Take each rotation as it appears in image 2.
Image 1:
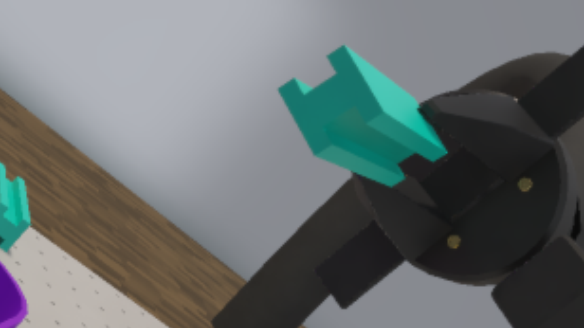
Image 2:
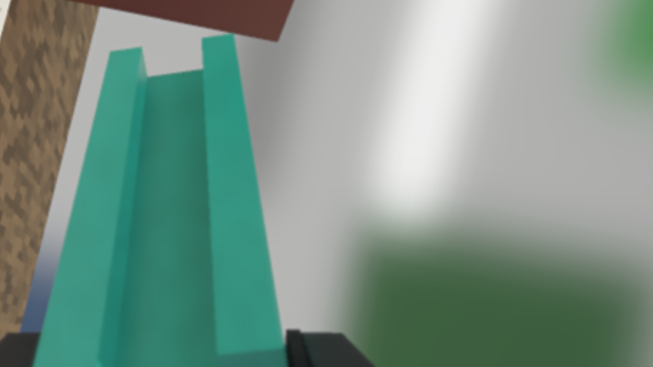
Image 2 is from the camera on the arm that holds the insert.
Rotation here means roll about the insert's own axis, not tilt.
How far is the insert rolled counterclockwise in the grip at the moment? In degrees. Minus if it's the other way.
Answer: 9
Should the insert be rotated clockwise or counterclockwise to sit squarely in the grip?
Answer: Clockwise
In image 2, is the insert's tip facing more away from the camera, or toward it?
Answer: Away
